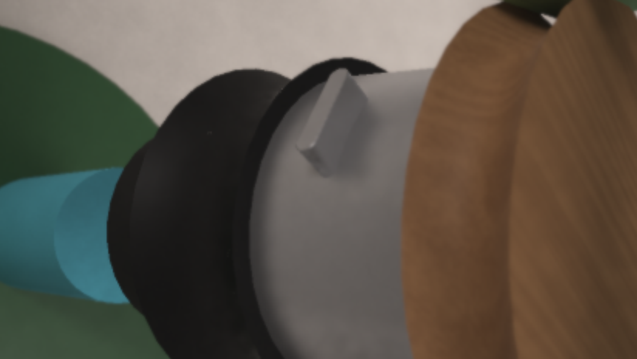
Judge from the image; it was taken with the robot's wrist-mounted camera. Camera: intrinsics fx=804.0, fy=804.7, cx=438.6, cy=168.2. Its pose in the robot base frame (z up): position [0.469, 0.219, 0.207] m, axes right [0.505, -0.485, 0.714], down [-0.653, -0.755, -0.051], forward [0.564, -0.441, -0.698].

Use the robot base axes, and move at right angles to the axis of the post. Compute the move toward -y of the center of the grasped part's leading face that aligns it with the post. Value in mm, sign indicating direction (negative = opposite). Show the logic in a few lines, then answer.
Move toward the bottom of the picture ≈ 1.4 mm, along [-0.70, -0.71, 0.00]
Move away from the viewer ≈ 1.6 mm, along [0.71, -0.70, 0.00]
y: 1.4 × -0.71 + 1.6 × -0.7 = -2.1 mm
So: +2.1
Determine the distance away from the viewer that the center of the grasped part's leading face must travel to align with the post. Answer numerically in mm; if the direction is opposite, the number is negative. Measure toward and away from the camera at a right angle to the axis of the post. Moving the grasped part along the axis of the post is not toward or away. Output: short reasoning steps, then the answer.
Leading end at [193, 227], post at [124, 234]
Gap along the axis ≈ 29.3 mm
Pushed straight on, it lands at [116, 227]
Its miss has a component of 8.4 px toward the viewer
Scale that way ≈ 5.14 px/mm
Offset = 8.4 / 5.14 = 1.6 mm
So: +1.6
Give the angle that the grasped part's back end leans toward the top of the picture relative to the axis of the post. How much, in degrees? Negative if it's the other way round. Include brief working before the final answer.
Leading end at [193, 227]
50 mm back along its center line: [454, 233]
If it were straight, that would be at [398, 227]
The difference has a component of 5.5 px toward the bottom of the picture
At about 7.89 px/mm, that's 5.5 / 7.89 = 0.7 mm
Its back end leans asin(0.7 / 50) = 1° that way, so its leading end points toward the top of the picture
So: -1
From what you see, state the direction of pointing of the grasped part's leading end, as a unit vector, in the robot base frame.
[-0.15, 0.17, -0.97]
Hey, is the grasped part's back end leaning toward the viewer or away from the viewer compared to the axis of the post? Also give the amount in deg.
Away, 13 degrees
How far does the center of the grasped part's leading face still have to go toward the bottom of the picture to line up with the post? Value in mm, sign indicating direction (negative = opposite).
+1.4
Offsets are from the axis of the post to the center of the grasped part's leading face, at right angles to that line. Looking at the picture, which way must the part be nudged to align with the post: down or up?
Down
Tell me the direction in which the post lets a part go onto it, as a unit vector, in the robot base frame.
[0.00, 0.00, -1.00]
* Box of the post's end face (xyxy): [54, 167, 186, 302]
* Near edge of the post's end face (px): [54, 234]
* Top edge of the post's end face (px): [126, 167]
